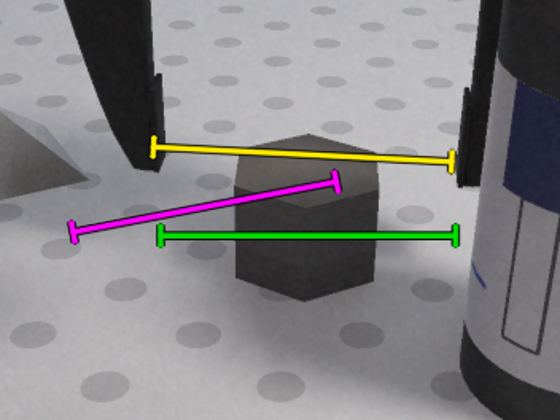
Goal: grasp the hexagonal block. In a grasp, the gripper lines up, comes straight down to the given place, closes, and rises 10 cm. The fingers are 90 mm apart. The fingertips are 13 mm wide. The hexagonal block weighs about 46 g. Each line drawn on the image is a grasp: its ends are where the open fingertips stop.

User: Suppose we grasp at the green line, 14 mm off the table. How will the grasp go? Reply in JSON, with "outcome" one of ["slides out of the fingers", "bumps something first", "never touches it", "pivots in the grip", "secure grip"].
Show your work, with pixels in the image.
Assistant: Open fingertips: (160, 235) and (455, 235)
Way in: clear.
The fingers overlap it by 18 mm from their tips.
Width at the pads: 42 mm
Once gripped, the pads press on it head-on.
Weight: about 46 g
Center of mass: (306, 214), 10 mm horizontally from the middle of where it's gripped
The pads can hold that.
Answer: {"outcome": "secure grip"}
